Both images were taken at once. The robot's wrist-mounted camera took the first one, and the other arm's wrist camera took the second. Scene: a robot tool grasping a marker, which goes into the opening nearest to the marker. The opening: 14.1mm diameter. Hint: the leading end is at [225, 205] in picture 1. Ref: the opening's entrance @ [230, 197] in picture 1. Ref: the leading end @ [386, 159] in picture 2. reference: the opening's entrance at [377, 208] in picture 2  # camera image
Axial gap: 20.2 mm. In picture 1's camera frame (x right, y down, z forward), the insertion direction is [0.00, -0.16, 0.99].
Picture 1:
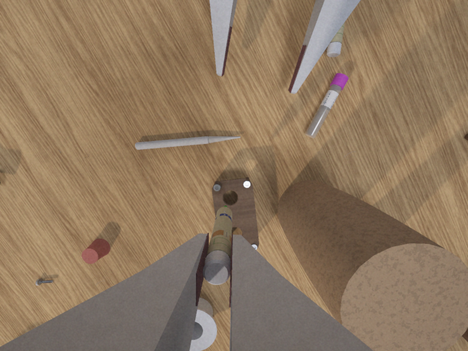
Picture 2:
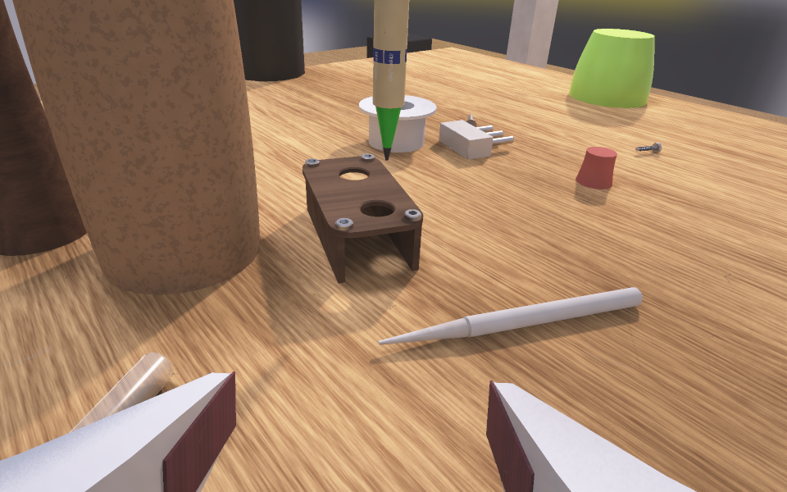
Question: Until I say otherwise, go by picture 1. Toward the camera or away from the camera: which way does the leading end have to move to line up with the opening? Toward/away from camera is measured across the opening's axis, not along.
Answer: toward

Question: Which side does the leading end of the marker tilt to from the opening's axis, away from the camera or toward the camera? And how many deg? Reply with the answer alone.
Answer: 0°

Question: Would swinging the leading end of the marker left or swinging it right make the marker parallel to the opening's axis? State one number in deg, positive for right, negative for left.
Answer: 0
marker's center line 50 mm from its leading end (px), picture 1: [222, 228]
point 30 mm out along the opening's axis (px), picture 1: [229, 207]
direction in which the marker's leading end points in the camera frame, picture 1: [0.00, -0.16, 0.99]
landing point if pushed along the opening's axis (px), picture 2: [385, 205]
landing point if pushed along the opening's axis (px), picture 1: [226, 199]

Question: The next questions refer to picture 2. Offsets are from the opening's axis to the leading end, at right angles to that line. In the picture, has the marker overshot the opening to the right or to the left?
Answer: It has overshot to the right.

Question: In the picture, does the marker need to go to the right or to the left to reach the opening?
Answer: It needs to go to the left.

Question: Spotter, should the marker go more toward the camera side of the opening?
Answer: Yes

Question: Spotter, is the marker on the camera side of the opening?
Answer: No
